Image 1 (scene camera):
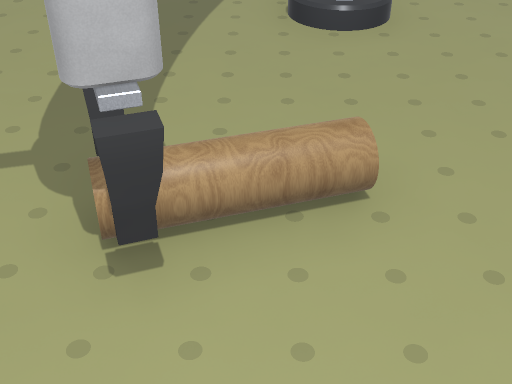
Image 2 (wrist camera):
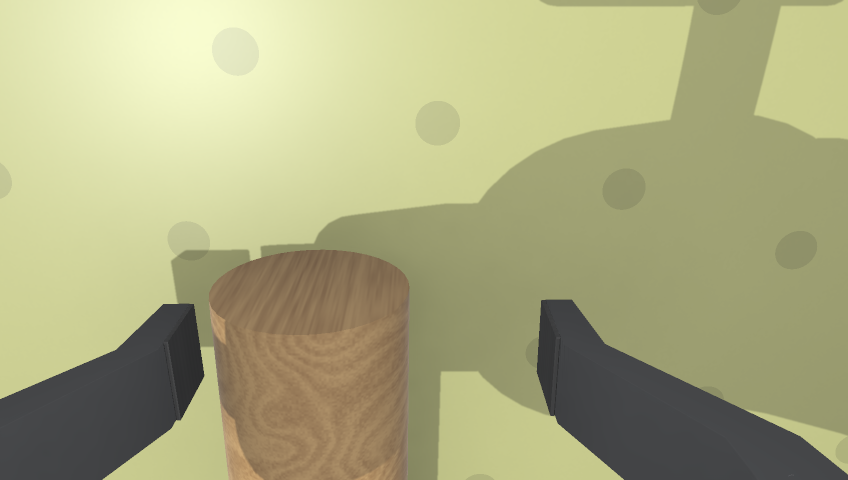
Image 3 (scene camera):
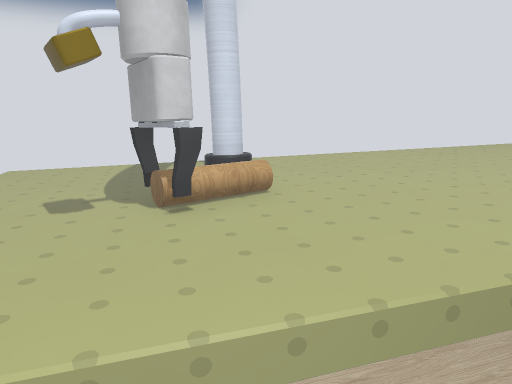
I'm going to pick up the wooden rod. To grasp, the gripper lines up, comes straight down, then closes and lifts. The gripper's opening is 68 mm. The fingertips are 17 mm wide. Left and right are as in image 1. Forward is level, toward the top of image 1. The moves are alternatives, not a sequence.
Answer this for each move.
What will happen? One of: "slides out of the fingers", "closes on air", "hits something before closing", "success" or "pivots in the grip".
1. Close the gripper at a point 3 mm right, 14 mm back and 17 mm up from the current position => slides out of the fingers
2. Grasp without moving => success
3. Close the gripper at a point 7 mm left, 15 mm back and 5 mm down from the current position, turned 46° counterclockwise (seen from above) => slides out of the fingers
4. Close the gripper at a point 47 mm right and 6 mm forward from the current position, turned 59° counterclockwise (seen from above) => hits something before closing
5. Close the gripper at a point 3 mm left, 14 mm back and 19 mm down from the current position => hits something before closing
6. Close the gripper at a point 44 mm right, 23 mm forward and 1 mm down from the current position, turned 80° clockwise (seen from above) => hits something before closing
